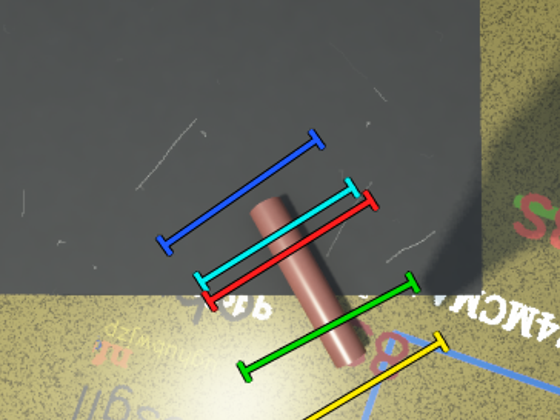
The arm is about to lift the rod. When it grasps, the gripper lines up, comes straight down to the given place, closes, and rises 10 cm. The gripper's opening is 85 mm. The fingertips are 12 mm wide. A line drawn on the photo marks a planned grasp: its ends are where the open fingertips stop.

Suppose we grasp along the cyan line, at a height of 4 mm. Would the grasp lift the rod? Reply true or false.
true
